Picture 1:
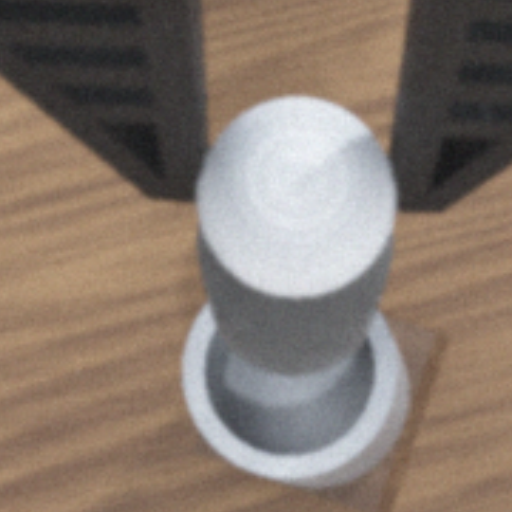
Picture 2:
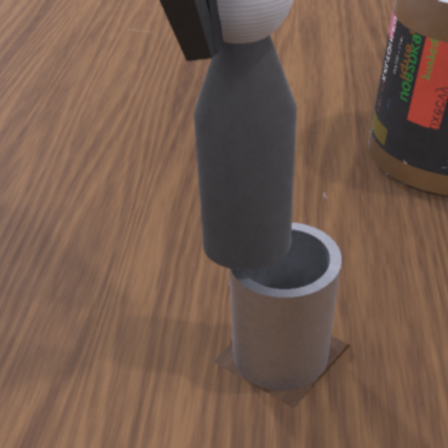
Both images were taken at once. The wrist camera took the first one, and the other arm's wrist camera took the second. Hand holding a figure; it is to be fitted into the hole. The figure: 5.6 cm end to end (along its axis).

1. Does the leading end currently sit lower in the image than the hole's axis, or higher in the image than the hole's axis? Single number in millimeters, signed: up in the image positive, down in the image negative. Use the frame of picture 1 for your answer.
8.2

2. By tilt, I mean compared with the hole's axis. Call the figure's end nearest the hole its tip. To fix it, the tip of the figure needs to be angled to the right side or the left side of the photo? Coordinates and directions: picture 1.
It needs to be angled to the right side.

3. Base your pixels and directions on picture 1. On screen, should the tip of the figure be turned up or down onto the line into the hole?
up

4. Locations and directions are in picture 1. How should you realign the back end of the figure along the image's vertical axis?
Tilt it down

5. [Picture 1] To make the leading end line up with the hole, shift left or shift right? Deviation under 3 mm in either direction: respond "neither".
neither

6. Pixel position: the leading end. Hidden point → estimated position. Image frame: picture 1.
(293, 292)

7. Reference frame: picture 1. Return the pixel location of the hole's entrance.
(289, 370)

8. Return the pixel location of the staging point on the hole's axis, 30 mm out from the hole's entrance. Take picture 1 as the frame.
(256, 340)

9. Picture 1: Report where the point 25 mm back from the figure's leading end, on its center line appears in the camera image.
(294, 249)

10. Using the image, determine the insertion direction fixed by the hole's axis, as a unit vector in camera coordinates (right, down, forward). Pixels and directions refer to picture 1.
[0.10, 0.11, 0.99]

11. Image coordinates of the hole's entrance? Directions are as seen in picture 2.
(284, 257)

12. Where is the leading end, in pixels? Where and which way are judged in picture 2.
(246, 245)

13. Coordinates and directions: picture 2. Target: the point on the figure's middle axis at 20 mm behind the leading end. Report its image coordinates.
(245, 156)

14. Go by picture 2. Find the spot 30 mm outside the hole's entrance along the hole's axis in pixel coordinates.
(290, 124)

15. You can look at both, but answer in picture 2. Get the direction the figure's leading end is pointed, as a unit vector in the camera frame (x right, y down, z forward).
[0.09, 0.72, 0.69]

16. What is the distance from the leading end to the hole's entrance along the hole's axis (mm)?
1.0

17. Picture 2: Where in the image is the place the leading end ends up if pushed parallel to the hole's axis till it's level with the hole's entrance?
(246, 249)

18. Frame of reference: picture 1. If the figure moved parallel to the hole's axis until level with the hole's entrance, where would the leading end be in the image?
(294, 293)
